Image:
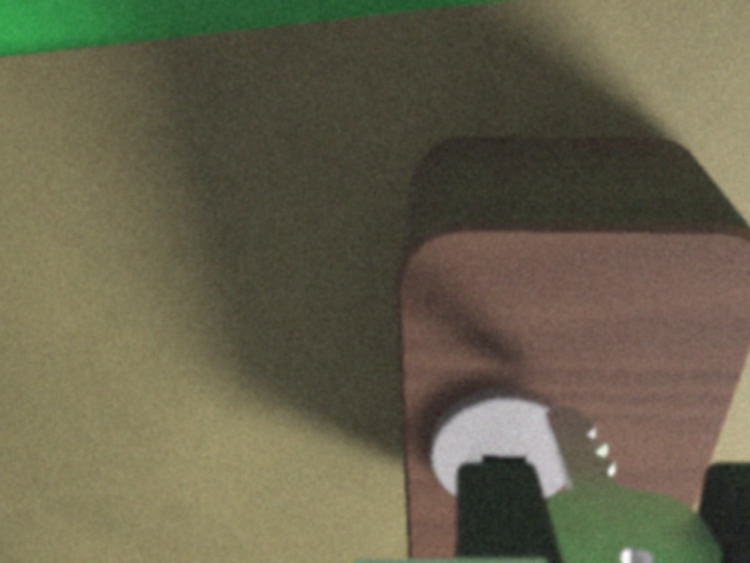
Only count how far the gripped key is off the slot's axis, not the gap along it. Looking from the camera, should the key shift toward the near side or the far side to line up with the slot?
Far side
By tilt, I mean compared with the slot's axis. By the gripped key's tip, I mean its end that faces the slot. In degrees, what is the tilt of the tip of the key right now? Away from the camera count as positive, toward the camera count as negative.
+14°
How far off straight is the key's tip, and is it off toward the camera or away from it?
14°, away from the camera
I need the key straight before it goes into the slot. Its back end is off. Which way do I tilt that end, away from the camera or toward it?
Away from the camera.
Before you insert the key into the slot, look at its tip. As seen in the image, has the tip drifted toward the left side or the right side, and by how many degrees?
The left side, 4 degrees
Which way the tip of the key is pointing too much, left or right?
It points too much to the left.
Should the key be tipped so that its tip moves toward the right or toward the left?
Its tip should move toward the right.
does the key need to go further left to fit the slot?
yes
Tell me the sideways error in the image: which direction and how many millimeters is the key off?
Right, 13 mm
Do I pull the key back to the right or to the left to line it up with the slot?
left
